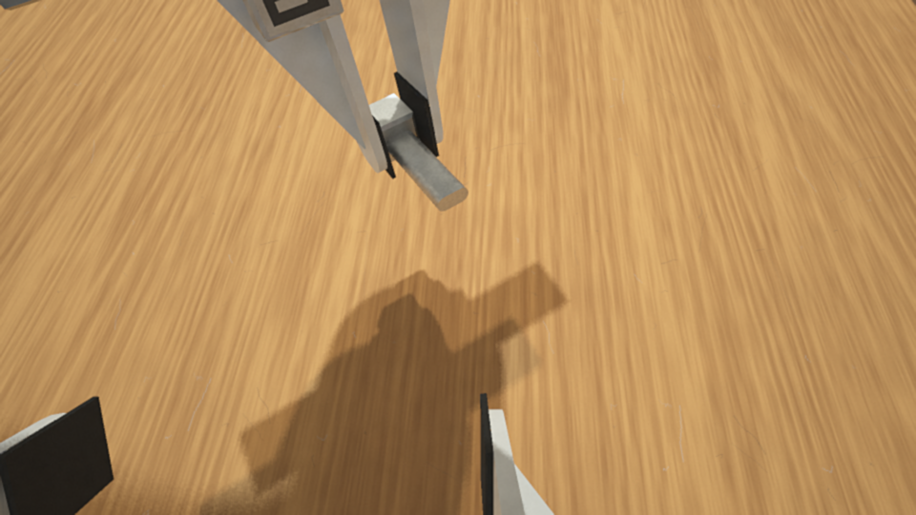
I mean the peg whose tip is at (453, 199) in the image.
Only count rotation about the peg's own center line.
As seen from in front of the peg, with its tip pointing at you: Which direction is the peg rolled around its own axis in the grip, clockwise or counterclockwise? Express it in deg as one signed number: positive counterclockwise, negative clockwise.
0.0
